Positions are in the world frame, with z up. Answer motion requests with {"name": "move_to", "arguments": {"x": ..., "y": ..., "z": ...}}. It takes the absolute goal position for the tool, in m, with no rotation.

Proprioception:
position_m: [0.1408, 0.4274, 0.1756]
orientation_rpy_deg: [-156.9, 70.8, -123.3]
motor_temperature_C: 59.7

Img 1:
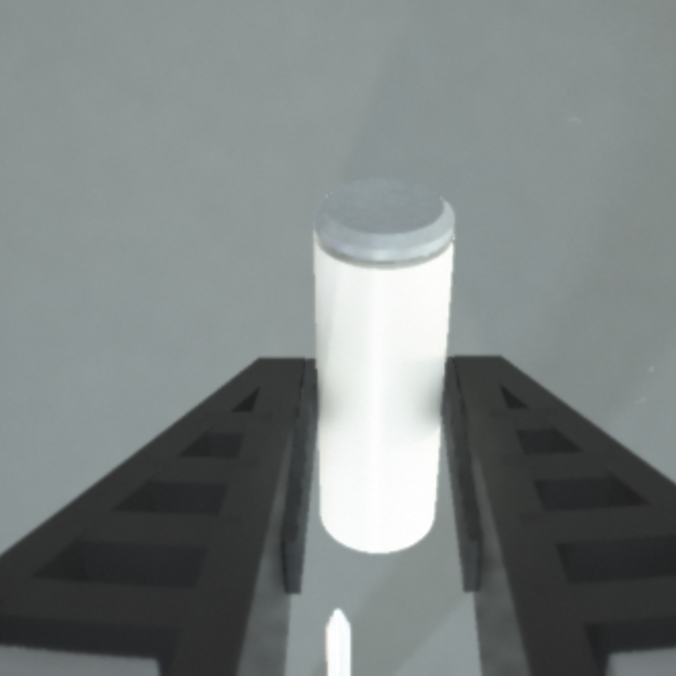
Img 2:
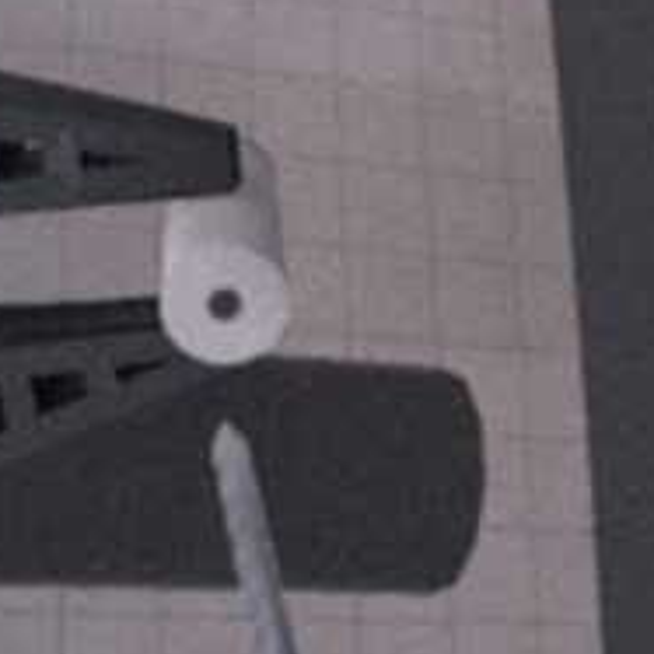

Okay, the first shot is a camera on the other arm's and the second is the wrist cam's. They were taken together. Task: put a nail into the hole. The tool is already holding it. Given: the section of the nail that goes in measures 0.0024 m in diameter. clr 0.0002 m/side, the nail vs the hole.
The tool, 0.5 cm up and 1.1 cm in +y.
{"name": "move_to", "arguments": {"x": 0.1408, "y": 0.4384, "z": 0.1806}}
